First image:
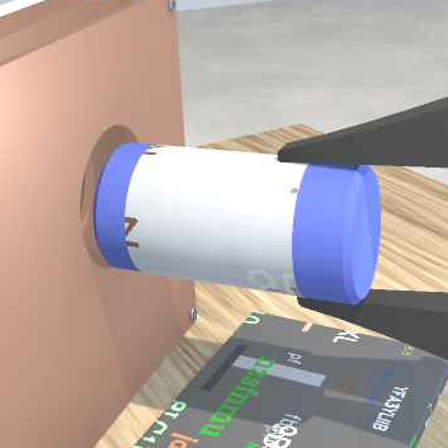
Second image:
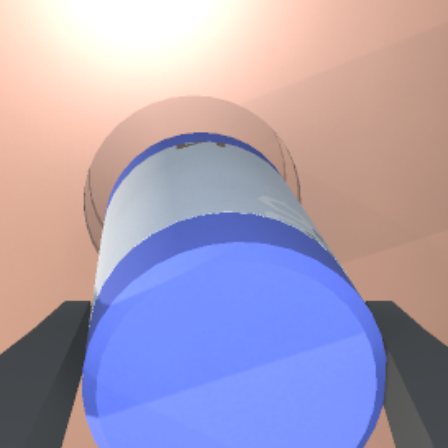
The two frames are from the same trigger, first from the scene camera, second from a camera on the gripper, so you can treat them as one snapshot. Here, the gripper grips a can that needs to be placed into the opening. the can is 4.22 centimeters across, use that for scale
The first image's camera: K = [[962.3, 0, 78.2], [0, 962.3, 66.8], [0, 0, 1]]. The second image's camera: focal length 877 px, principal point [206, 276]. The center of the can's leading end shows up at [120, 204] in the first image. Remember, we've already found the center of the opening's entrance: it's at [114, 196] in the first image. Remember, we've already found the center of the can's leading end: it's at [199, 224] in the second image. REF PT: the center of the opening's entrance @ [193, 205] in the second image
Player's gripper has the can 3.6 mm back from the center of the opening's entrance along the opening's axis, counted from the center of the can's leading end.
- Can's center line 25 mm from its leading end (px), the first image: [188, 212]
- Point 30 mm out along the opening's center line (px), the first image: [196, 205]
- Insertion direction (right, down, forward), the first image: [-0.87, -0.04, 0.49]
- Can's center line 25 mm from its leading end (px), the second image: [207, 259]
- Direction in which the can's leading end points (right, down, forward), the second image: [-0.07, -0.34, 0.94]
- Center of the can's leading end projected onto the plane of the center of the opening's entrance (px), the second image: [198, 219]
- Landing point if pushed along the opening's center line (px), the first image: [110, 203]
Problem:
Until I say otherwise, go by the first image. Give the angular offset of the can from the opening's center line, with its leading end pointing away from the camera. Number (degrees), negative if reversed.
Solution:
0
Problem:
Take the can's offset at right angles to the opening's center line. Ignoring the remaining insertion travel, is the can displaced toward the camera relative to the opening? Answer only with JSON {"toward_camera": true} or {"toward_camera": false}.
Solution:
{"toward_camera": true}
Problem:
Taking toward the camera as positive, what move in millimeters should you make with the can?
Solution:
-3 mm
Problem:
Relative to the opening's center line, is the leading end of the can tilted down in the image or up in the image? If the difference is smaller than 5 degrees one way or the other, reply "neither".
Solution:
neither
